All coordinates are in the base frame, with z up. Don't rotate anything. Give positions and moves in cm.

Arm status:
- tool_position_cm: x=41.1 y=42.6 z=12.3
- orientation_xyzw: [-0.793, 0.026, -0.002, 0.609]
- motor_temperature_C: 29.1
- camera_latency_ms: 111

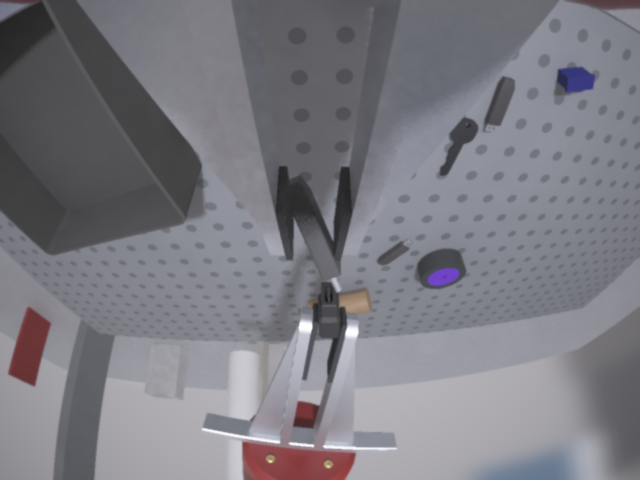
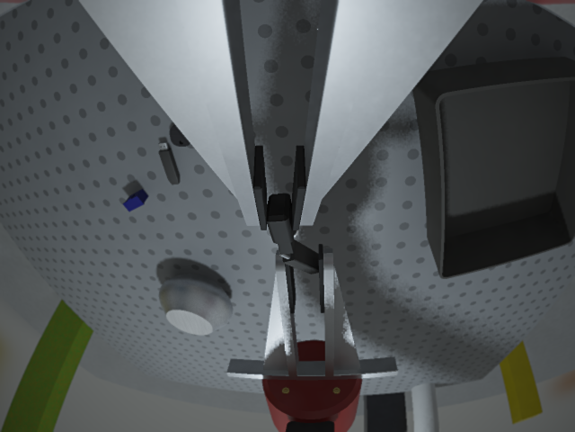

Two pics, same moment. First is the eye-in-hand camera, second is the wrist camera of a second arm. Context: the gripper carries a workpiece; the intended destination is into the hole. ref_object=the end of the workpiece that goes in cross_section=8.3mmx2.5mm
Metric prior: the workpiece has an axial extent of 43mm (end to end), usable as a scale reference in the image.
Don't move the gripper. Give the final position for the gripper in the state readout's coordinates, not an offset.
x=41.1 y=42.6 z=12.3

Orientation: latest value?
[-0.793, 0.026, -0.002, 0.609]
